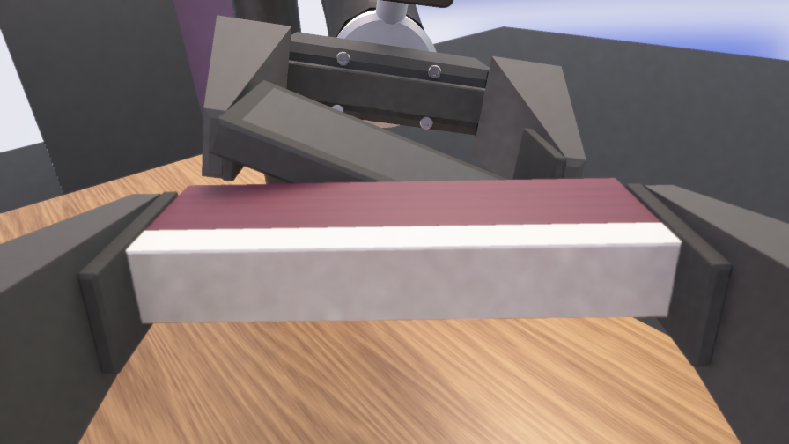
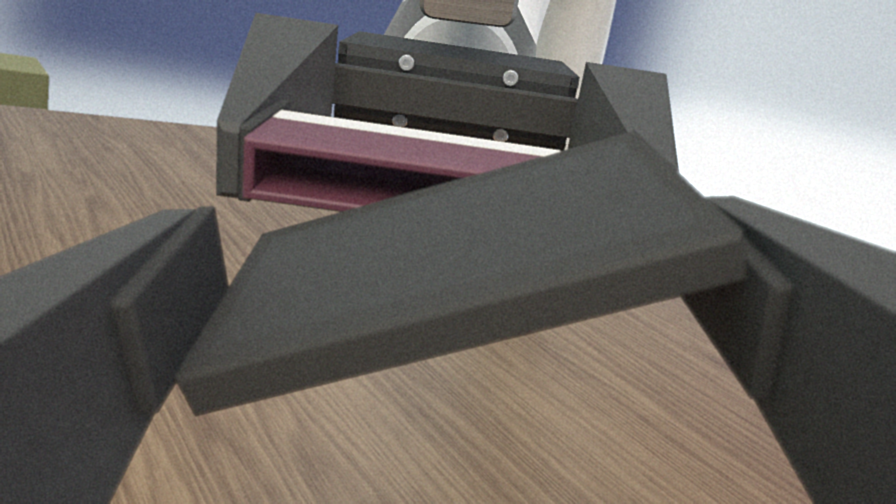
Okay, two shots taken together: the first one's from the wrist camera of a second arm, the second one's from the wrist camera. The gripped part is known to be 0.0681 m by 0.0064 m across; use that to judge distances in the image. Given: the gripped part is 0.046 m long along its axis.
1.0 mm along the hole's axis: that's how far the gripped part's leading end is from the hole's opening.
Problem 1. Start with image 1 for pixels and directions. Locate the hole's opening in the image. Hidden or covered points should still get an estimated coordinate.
(400,211)

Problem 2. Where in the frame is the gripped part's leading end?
(398,208)

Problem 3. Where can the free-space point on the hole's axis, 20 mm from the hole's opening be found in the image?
(400,175)

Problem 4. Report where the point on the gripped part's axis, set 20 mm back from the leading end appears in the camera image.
(394,175)

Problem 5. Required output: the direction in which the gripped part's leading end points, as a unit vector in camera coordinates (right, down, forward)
[0.03, 0.36, -0.93]

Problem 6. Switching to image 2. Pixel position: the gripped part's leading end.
(447,198)

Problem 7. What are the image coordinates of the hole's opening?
(445,197)

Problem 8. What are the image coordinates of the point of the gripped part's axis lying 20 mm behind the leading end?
(449,243)

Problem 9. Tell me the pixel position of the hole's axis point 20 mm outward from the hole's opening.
(441,237)

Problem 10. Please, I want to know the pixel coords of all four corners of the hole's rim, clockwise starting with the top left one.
(253,149), (640,205), (630,244), (252,190)

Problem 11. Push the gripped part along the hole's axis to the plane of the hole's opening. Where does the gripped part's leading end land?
(448,197)

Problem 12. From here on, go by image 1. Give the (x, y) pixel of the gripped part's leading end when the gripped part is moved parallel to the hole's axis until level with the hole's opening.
(398,210)

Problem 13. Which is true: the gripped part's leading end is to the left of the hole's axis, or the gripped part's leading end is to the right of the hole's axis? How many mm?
0.4 mm left

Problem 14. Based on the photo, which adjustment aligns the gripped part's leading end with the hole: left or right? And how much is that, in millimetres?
0.4 mm right

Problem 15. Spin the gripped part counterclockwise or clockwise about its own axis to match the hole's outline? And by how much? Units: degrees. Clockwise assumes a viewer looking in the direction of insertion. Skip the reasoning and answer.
24° clockwise

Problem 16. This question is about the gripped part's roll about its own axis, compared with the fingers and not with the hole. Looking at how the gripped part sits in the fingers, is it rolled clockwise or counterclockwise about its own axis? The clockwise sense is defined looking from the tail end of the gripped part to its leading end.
counterclockwise

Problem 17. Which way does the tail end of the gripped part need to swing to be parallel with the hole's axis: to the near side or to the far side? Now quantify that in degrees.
2° to the near side

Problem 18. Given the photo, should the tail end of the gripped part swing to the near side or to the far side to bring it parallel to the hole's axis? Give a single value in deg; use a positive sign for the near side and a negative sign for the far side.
2

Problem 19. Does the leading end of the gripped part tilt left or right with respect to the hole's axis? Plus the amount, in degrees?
2° right

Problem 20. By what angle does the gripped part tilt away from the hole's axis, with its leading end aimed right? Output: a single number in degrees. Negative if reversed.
2

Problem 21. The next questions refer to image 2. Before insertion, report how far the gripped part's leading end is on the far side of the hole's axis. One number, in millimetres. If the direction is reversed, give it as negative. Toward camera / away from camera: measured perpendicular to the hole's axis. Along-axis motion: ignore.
-0.2
